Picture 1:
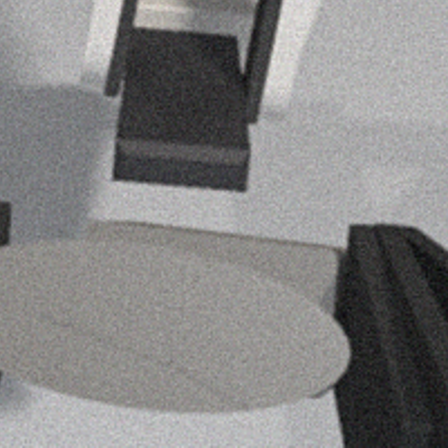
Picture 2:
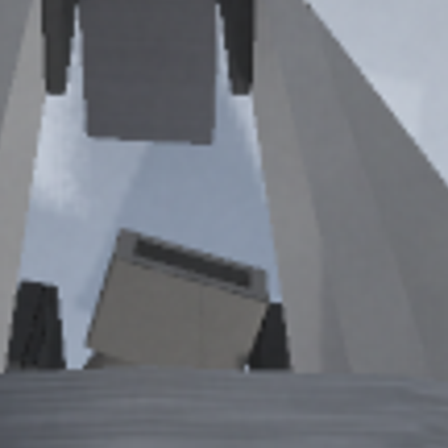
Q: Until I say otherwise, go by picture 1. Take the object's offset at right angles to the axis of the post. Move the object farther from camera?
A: No
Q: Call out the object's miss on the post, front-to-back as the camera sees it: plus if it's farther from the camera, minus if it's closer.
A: +3 mm
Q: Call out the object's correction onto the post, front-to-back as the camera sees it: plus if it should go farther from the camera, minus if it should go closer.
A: -3 mm
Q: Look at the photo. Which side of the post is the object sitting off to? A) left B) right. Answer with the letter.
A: B
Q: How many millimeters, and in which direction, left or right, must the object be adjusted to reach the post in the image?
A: 6 mm, left
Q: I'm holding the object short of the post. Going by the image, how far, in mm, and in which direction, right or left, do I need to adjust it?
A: 6 mm, left
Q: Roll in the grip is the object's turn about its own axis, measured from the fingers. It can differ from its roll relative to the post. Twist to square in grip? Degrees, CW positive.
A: -3°
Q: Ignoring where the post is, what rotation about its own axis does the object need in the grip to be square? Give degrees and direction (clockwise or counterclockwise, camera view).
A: 3° counterclockwise
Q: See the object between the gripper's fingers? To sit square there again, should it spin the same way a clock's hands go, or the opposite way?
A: It should spin the opposite way to a clock's hands, by 3°.
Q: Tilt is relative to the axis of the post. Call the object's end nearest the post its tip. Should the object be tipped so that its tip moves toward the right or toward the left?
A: Its tip should move toward the left.
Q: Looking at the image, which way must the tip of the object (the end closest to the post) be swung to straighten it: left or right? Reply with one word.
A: left
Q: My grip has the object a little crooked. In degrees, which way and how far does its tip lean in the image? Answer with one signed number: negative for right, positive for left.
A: -12°
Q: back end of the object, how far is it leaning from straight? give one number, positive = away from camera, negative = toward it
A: -26°
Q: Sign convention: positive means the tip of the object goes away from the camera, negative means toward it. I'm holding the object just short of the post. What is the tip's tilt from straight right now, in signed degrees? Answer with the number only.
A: 26
